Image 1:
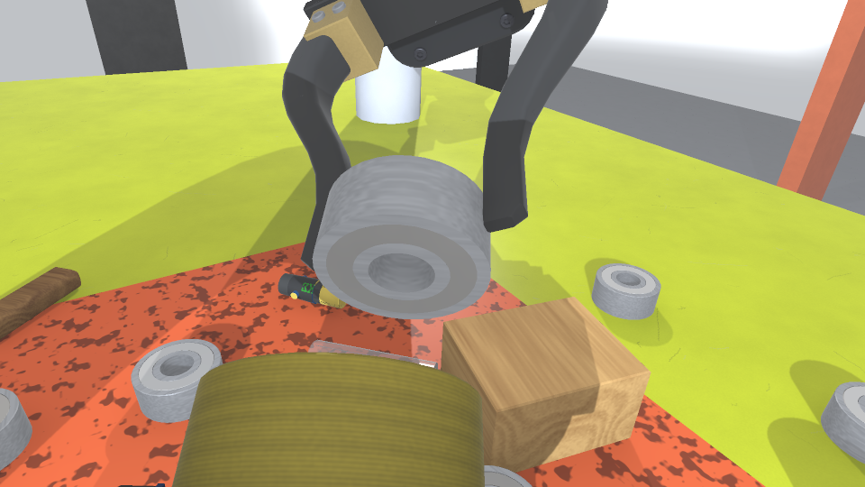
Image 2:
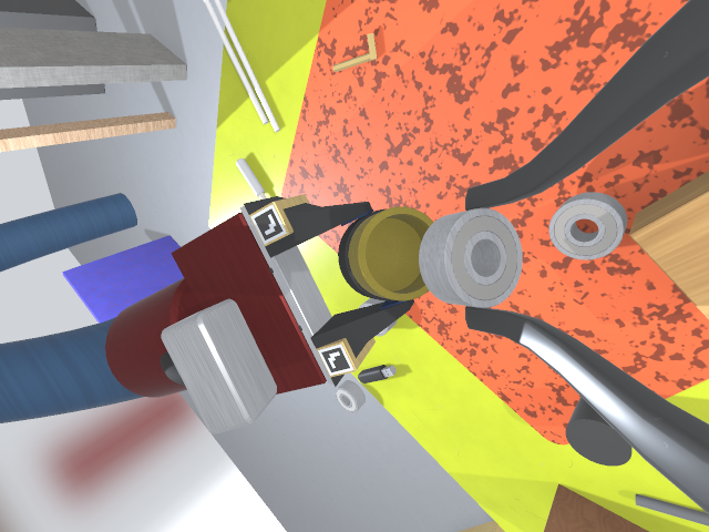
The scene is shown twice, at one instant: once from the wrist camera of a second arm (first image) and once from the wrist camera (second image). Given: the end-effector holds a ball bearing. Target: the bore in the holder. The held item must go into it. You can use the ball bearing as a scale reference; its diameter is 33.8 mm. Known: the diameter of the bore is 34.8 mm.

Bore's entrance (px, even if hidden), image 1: [344, 399]
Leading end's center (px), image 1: [401, 273]
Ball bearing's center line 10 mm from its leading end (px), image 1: [406, 233]
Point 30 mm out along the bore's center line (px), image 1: [362, 231]
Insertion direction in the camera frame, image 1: [-0.02, 0.85, -0.53]
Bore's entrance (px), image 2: [403, 253]
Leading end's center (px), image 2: [457, 259]
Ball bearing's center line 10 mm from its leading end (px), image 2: [476, 258]
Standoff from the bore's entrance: 25.9 mm
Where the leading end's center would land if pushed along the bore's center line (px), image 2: [424, 260]
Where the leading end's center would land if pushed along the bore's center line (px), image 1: [393, 413]
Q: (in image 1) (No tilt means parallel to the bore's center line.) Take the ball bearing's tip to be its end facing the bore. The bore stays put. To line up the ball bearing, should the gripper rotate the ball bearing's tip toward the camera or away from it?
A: Rotate the tip 6° away from the camera.
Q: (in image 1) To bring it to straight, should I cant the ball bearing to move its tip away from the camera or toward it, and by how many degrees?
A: Tip away from the camera, 6°
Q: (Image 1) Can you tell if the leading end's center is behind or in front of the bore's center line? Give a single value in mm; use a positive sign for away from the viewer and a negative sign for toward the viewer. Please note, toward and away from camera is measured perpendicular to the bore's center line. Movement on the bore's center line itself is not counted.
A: 7.2
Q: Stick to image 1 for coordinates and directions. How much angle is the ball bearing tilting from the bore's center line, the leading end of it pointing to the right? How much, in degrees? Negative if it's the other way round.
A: -4
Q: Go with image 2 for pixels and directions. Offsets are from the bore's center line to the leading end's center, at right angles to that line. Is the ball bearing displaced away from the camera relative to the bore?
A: Yes
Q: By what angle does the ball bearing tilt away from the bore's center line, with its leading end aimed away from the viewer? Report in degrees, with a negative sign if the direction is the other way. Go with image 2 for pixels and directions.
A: -7
